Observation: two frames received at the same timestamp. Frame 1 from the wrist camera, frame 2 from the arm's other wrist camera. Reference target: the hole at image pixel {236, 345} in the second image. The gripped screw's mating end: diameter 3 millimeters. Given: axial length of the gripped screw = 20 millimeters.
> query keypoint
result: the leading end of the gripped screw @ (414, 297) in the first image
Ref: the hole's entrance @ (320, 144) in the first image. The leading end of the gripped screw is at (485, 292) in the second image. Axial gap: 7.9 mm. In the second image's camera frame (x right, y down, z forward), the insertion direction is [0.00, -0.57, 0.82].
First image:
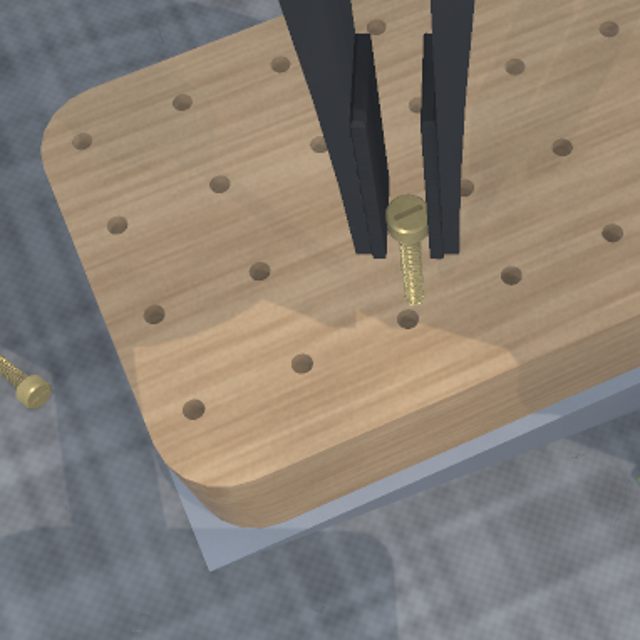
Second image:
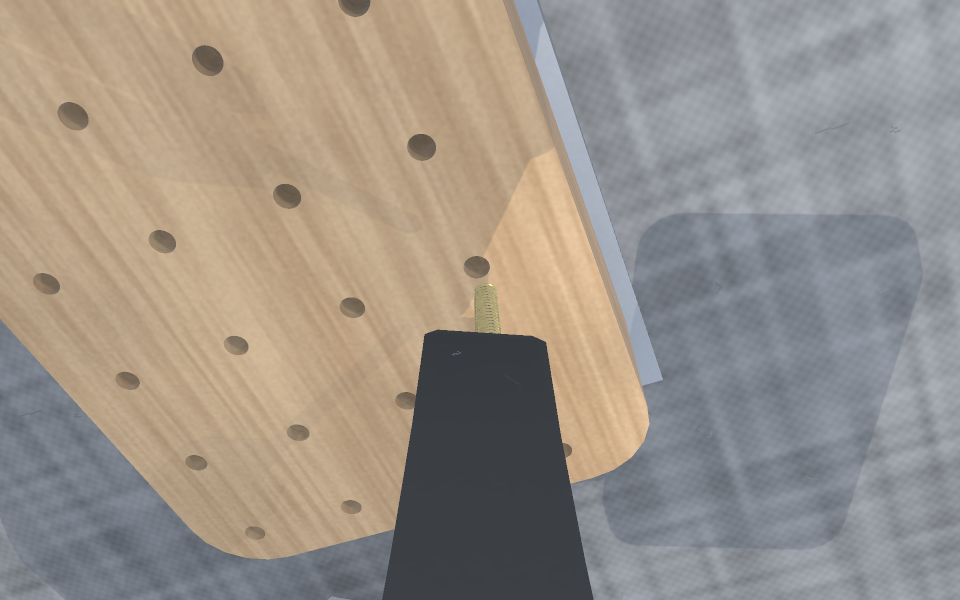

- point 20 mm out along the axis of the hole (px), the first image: (297, 45)
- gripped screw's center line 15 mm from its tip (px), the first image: (409, 237)
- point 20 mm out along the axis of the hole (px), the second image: (194, 448)
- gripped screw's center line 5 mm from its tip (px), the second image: (487, 315)
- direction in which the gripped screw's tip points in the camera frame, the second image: [-0.03, -0.55, 0.83]
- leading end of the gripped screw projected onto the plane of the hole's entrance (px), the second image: (485, 258)
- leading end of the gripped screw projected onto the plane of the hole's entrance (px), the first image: (417, 324)
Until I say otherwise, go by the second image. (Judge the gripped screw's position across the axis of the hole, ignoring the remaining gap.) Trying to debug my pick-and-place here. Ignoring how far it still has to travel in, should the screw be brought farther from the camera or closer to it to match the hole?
Farther
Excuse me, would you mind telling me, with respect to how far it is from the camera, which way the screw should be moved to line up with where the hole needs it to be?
Farther from the camera
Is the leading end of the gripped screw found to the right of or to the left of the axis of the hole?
right
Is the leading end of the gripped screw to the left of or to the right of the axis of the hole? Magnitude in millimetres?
30 mm right
